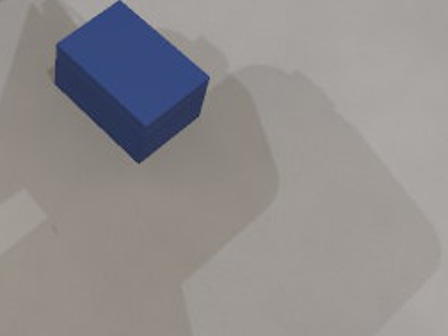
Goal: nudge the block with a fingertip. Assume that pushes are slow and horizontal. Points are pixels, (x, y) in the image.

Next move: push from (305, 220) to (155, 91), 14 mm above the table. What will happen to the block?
It slides along with almost no turn.
